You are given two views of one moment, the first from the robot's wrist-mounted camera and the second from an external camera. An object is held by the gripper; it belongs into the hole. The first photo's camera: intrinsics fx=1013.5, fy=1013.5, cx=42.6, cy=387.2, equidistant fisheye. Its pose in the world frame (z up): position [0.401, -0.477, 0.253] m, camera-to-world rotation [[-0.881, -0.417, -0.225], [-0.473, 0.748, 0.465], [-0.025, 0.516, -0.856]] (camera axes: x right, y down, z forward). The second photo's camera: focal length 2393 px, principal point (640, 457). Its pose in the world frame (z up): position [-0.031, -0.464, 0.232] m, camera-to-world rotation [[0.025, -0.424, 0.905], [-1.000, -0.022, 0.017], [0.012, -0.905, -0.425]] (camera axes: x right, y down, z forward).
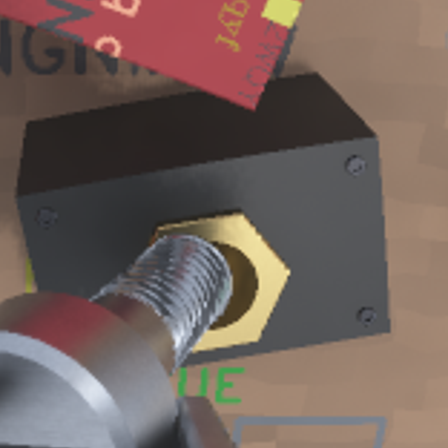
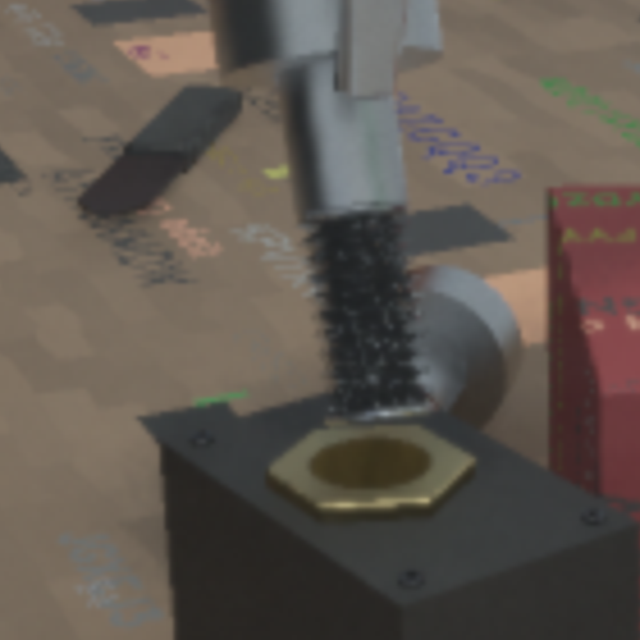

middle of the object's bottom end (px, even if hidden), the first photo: (188, 277)
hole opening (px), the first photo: (210, 286)
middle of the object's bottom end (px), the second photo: (381, 419)
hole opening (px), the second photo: (370, 462)
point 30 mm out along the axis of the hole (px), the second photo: (364, 296)
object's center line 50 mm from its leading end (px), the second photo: (340, 125)
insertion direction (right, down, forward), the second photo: [-0.01, 0.91, 0.42]
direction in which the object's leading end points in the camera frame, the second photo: [0.14, 0.99, 0.03]
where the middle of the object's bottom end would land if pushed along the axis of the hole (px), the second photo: (382, 446)
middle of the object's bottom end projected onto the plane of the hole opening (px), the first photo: (186, 267)

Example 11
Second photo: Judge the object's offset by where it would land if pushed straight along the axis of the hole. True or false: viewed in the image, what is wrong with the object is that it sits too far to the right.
True

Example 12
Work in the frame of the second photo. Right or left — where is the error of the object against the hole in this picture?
Right

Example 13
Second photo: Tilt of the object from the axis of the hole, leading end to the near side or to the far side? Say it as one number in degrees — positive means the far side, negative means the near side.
-24

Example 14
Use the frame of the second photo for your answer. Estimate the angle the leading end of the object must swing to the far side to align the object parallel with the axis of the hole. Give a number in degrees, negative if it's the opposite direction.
+24

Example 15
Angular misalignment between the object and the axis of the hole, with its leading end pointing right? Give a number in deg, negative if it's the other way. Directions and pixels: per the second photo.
+6

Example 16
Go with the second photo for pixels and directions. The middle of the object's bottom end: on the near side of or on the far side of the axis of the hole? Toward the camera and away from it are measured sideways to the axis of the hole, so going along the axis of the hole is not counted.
far side

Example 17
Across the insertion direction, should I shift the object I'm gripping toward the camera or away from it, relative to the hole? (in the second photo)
I should shift it toward the camera.

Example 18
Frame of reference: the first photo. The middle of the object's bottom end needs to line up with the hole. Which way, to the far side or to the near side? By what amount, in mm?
far side, 6 mm

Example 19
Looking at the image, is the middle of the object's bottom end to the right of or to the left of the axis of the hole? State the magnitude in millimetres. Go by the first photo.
left, 4 mm
